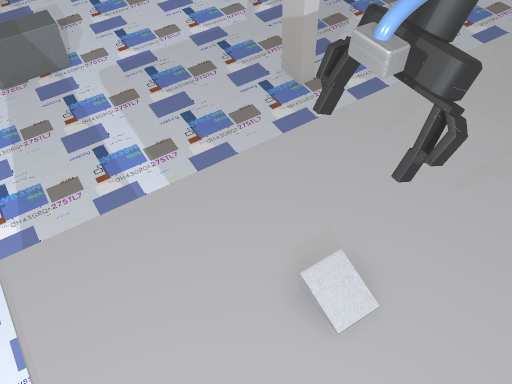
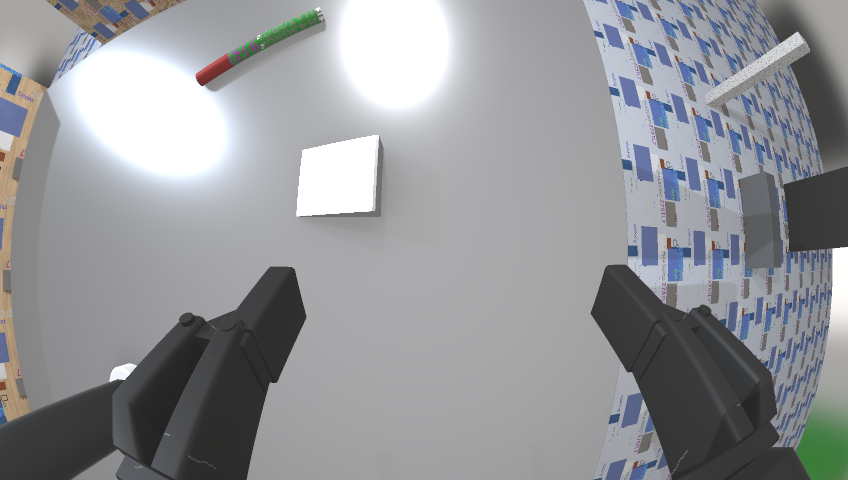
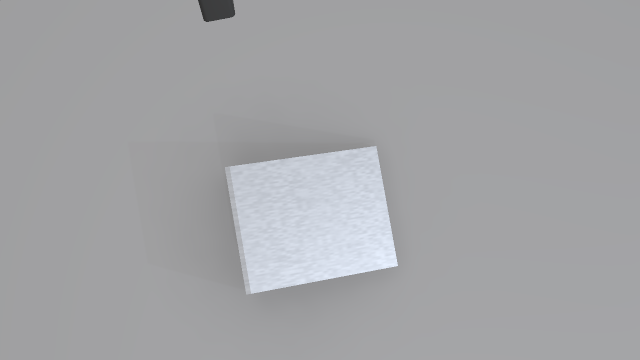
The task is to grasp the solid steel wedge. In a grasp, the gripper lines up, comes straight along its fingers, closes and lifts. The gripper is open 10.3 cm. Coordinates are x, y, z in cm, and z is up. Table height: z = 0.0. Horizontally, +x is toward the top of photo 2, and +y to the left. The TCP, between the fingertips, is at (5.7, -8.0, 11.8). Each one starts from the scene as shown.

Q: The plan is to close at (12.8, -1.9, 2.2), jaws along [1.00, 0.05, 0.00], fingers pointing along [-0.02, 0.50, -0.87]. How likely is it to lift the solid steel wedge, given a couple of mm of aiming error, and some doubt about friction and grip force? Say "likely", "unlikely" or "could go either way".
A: likely

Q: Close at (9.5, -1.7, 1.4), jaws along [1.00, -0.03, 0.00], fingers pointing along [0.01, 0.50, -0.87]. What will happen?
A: A finger hits the solid steel wedge on the way in.

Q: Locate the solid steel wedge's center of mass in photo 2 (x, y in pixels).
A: (347, 178)
